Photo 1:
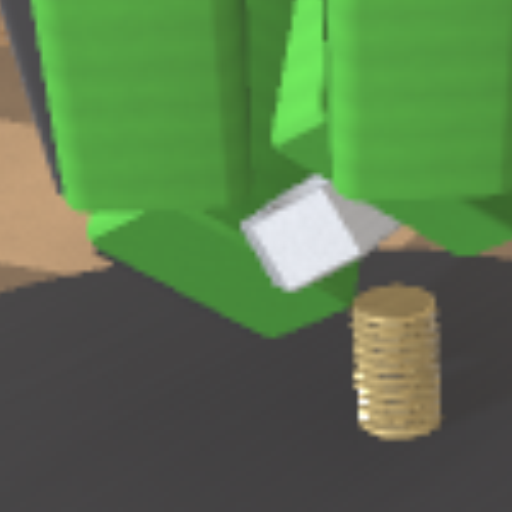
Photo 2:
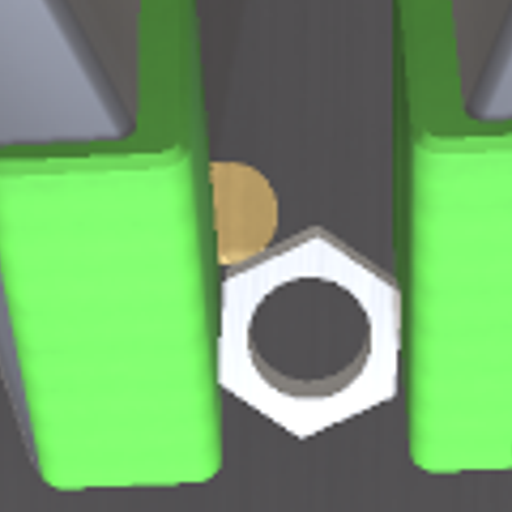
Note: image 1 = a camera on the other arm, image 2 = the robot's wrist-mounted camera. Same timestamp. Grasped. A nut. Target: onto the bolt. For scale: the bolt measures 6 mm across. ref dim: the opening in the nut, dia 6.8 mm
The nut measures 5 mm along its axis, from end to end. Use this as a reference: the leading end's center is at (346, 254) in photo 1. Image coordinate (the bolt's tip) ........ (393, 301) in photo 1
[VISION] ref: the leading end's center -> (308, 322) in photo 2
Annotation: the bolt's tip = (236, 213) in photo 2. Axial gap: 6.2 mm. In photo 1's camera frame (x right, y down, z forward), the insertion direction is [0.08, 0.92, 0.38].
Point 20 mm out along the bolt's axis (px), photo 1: (377, 25)
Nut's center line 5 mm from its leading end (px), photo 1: (307, 189)
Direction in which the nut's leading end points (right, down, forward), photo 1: [0.51, 0.86, 0.07]
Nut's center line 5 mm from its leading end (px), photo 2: (309, 338)
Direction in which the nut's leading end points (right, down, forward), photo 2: [0.03, -0.24, 0.97]
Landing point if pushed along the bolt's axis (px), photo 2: (255, 316)
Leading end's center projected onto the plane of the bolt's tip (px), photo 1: (352, 338)
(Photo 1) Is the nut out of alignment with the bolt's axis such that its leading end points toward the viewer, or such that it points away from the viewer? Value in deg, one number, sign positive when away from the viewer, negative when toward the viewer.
-16
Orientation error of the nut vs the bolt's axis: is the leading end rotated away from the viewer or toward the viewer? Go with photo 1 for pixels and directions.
Toward
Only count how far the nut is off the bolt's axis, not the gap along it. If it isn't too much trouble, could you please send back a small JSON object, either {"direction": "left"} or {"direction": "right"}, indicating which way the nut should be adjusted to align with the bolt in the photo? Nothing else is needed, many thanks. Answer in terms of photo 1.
{"direction": "right"}
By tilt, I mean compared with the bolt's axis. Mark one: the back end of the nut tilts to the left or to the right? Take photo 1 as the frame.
left
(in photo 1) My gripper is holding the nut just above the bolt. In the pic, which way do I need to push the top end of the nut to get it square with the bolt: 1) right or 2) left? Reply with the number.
1
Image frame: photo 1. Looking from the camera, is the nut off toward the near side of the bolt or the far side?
Near side
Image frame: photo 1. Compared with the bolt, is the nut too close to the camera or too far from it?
Too close
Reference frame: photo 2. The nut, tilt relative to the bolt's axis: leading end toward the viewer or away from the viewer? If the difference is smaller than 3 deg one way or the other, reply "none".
Away
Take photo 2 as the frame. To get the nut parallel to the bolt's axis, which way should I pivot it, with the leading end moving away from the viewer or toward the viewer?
Toward
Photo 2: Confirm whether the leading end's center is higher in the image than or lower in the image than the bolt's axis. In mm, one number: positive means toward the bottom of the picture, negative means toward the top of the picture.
5.9
